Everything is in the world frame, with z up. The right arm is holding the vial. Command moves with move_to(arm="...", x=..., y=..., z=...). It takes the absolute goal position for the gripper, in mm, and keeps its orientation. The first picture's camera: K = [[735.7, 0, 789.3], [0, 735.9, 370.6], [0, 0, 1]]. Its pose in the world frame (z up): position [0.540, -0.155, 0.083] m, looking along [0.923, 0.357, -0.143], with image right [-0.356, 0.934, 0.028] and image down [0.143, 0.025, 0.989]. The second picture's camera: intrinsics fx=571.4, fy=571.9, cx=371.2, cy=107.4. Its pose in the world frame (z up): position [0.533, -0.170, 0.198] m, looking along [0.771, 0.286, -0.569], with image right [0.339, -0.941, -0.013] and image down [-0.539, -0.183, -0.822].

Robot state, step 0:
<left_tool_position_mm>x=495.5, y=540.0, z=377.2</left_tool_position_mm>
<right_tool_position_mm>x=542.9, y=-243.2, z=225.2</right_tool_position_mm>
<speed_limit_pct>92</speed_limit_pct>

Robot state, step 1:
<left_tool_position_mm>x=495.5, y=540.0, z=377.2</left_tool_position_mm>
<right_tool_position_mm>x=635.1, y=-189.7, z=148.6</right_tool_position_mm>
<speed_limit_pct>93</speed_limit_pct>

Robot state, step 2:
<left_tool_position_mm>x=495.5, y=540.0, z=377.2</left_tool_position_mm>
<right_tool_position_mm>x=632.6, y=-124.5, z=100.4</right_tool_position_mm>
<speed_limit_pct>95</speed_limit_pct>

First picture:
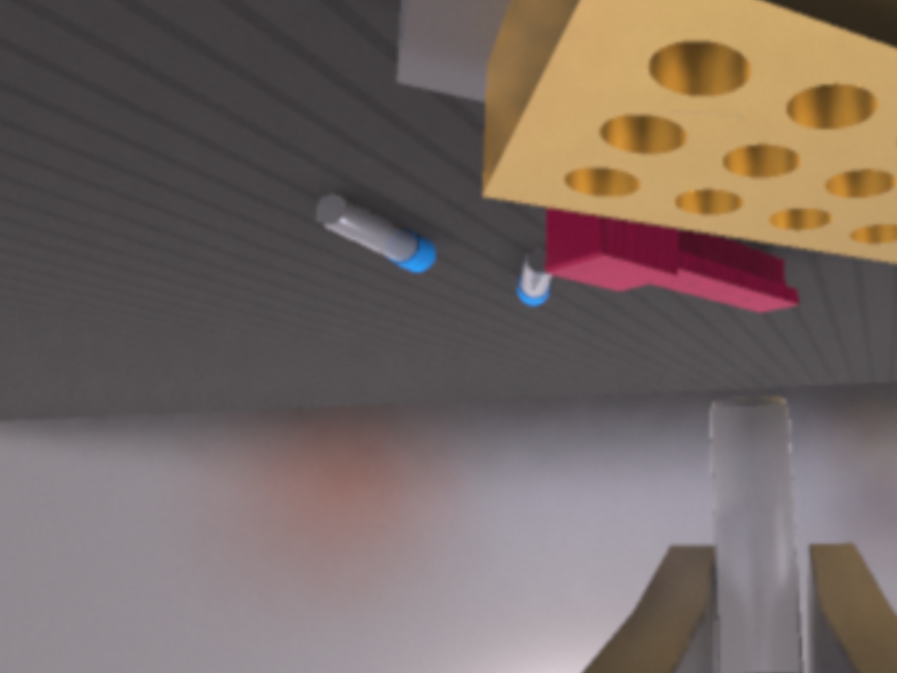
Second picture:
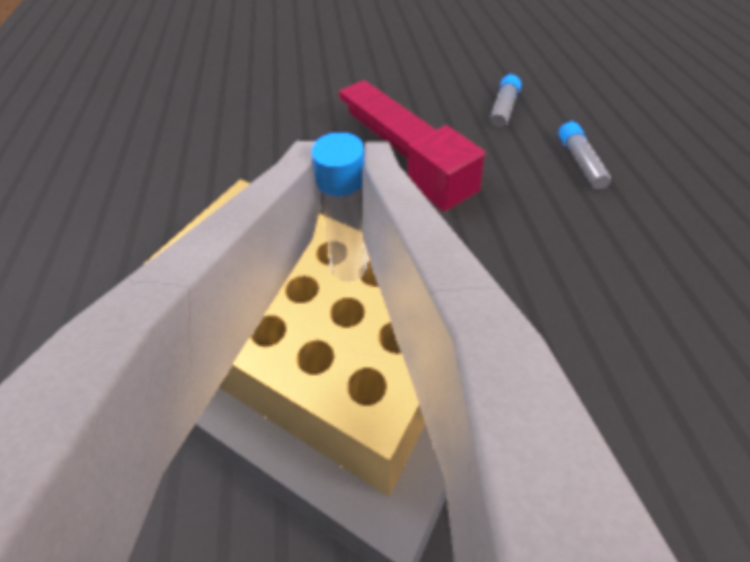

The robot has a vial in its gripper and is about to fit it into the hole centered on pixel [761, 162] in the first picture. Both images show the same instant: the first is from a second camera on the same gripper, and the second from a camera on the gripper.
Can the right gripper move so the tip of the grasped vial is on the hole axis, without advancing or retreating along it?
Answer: move_to(arm="right", x=643.6, y=-118.2, z=100.4)
